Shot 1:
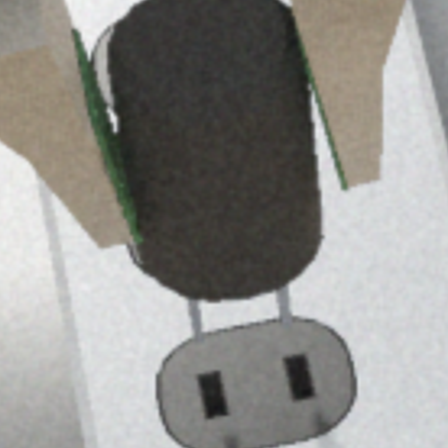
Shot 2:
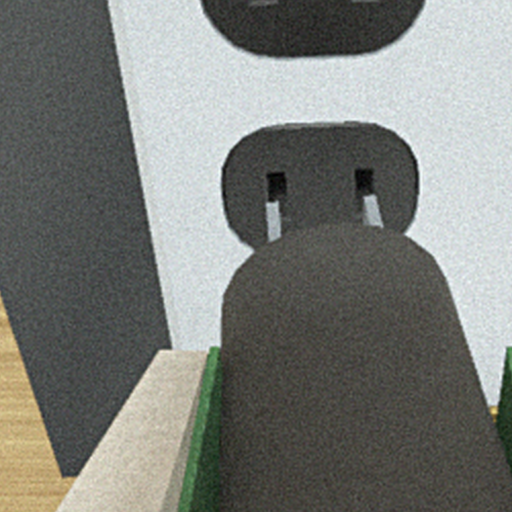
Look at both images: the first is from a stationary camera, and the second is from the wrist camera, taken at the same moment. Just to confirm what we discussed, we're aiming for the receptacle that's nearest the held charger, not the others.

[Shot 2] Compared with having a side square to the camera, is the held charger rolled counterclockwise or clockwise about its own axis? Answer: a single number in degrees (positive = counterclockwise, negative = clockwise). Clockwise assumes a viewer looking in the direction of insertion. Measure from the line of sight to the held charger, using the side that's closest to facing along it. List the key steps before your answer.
Across its leading end, its midline runs from [268, 221] to [374, 214]
Square to the camera, that would run from [268, 226] to [374, 210]
So it's rolled about 6° clockwise
Final answer: -6
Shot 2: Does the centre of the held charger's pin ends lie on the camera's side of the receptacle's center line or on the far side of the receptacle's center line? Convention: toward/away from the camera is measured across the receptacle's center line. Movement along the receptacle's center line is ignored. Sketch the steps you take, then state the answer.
Shot 2: leading end at [321, 218], receptacle at [321, 195]
Shot 1: leading end at [240, 320], receptacle at [256, 386]
Let g be the gap along the axis, d the offset away from shot 2's camera, and s the offset to the right in shot 2
s ≈ -0.2 mm
In shot 2 it looks 3.0 mm out along the axis: 0.52 g + 0.85 d = 3.0
In shot 1 it looks 9.7 mm out along the axis: 0.6 g - 0.8 d + 0.04 s = 9.7
Solving: g = 11.5 mm, d = -3.5 mm
Final answer: Camera's side
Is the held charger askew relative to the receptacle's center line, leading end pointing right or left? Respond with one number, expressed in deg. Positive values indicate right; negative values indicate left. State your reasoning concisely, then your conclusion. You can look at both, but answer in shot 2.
Leading end at [321, 218]
30 mm back along its center line: [345, 371]
If it were straight, that would be at [333, 371]
The difference has a component of 12.4 px right
At about 9.4 px/mm, that's 12.4 / 9.4 = 1.3 mm
Its rear end leans asin(1.3 / 30) = 2° that way, so its leading end points left
Final answer: -2
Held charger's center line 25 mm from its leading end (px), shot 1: [226, 211]
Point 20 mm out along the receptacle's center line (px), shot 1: [239, 303]
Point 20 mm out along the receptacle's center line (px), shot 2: [327, 276]
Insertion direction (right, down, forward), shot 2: [-0.08, -0.63, 0.77]
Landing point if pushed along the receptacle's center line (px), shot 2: [318, 174]
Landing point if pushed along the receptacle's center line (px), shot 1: [249, 367]
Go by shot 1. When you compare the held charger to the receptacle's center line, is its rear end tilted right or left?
Right
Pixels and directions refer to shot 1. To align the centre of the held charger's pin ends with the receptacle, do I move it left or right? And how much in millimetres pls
0.4 mm right
